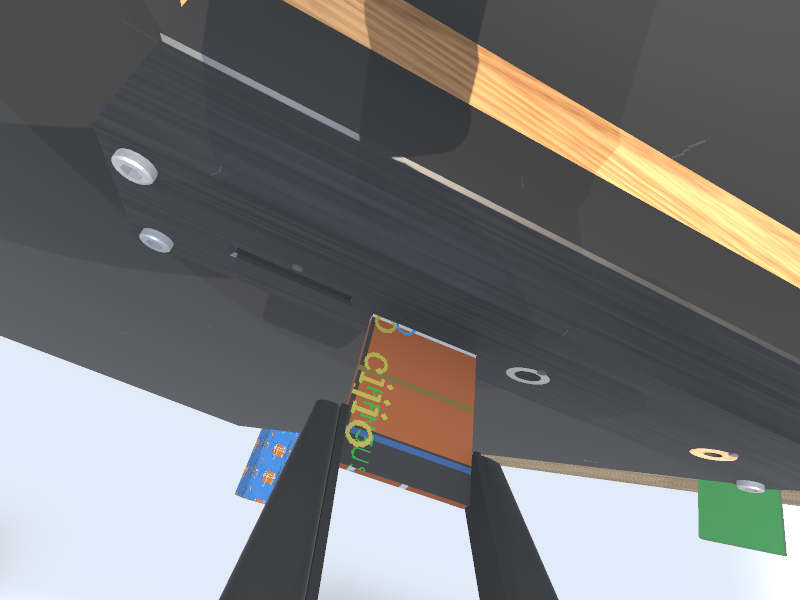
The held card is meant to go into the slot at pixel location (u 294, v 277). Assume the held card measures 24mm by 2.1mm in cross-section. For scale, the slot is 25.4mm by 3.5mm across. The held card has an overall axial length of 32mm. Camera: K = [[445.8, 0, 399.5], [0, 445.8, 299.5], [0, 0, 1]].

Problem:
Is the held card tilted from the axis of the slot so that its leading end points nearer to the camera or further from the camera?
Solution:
Further

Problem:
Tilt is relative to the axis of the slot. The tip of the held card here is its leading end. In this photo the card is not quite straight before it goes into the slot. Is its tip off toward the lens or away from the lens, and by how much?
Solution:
Away from the lens, 20°

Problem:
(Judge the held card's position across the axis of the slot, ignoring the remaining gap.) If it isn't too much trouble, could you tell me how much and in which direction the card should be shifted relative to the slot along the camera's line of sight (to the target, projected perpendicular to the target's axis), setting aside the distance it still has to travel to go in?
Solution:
2.9 mm toward the camera

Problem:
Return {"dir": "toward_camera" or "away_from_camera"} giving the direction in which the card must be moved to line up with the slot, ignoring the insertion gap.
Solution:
{"dir": "toward_camera"}

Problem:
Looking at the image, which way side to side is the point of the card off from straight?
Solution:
Left

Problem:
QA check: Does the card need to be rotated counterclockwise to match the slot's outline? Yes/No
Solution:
No

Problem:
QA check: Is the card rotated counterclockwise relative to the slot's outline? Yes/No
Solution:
Yes

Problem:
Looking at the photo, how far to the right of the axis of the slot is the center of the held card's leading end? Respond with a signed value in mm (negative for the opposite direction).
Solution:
29.4

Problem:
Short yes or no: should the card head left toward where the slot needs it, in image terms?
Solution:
Yes

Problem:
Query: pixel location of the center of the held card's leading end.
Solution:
(423, 336)

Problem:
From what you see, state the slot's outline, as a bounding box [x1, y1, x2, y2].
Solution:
[233, 247, 353, 304]

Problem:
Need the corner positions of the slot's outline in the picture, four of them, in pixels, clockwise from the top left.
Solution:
(233, 247), (353, 298), (349, 304), (233, 255)

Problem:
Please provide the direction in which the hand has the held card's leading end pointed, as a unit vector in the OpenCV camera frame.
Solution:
[0.15, -0.69, 0.70]

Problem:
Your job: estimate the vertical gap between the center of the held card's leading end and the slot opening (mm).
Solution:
1.6 mm

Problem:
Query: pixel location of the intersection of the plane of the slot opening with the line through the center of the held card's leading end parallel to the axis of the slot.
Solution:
(425, 330)
